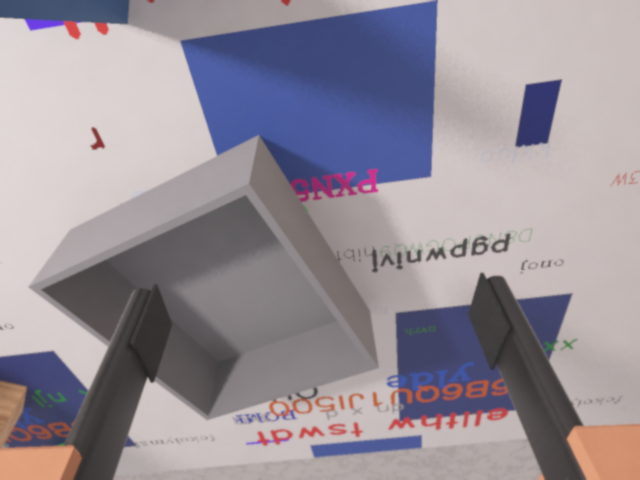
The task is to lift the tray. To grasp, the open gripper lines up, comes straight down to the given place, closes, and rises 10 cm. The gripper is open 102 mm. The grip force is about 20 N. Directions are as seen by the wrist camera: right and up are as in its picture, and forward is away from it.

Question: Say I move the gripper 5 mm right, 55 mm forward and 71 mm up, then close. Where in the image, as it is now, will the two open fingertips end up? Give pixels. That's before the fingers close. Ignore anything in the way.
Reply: (220, 131) and (440, 124)

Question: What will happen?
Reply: A finger catches its edge, and pushes it aside.

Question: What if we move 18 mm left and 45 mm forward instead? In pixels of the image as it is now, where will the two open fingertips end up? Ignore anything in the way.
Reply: (162, 288) and (395, 280)

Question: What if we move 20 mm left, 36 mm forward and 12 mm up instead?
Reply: (149, 263) and (394, 254)
